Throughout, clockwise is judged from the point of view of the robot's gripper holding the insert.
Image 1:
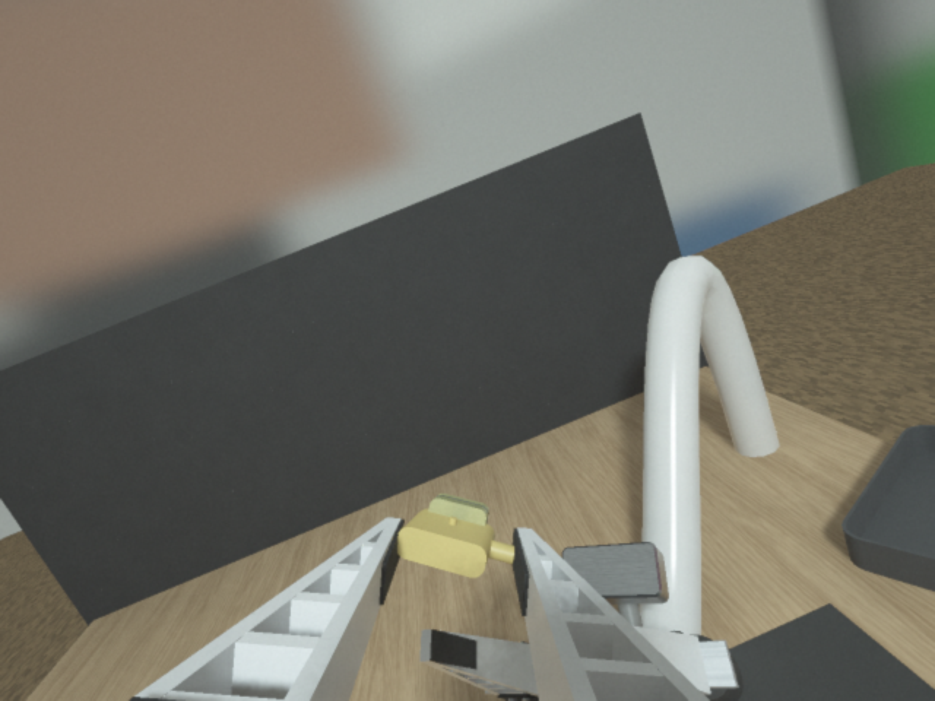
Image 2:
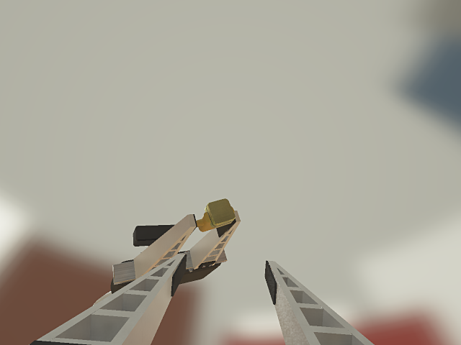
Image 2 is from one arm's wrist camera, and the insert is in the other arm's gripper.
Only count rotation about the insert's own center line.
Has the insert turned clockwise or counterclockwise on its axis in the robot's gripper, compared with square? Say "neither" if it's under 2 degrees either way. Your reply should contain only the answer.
clockwise
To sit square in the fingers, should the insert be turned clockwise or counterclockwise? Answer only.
counterclockwise
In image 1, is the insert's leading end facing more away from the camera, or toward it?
away
